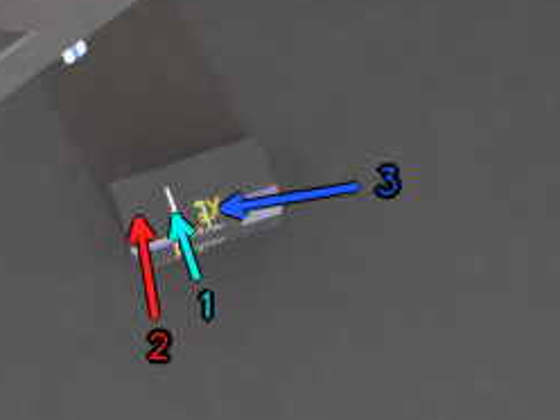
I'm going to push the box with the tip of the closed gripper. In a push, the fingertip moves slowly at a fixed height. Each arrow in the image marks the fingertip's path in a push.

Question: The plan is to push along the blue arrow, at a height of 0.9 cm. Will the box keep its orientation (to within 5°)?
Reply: Yes.
